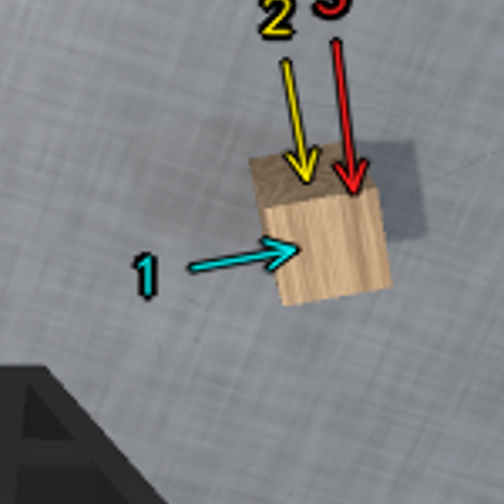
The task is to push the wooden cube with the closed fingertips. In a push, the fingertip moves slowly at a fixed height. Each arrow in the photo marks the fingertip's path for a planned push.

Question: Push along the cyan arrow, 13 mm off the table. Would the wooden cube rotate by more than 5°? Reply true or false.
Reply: true
